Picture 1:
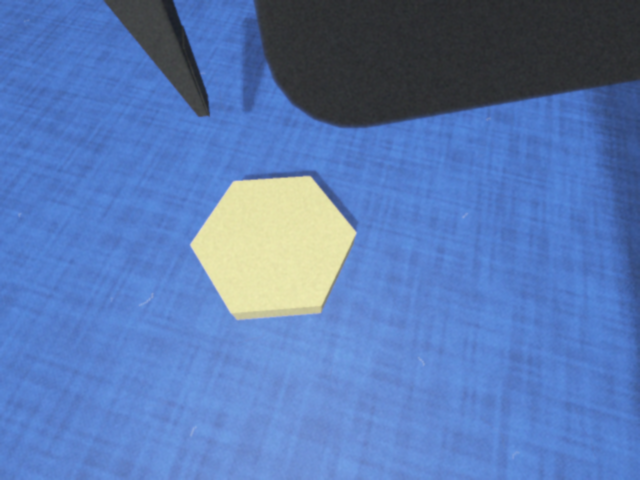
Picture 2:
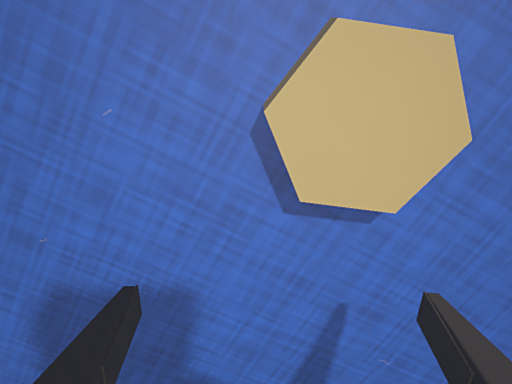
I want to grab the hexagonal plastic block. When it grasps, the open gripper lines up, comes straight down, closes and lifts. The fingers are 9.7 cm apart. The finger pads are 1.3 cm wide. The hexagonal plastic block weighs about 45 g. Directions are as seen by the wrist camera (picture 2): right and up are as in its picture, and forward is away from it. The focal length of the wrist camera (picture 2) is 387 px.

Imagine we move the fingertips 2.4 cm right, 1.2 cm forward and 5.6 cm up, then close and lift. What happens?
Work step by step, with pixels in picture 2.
Open fingertips: (214, 143) and (469, 149)
Their height above the table: 0.8 cm
Way in: clear.
The fingers overlap it by 0.5 cm from their tips.
Width at the pads: 7.1 cm
Once gripped, the pads press on it about 10° from head-on.
Weight: about 45 g
Center of mass: (364, 121), 0.9 cm horizontally from the middle of where it's gripped
The pads can hold that.
Answer: It's held firmly, and lifts cleanly.
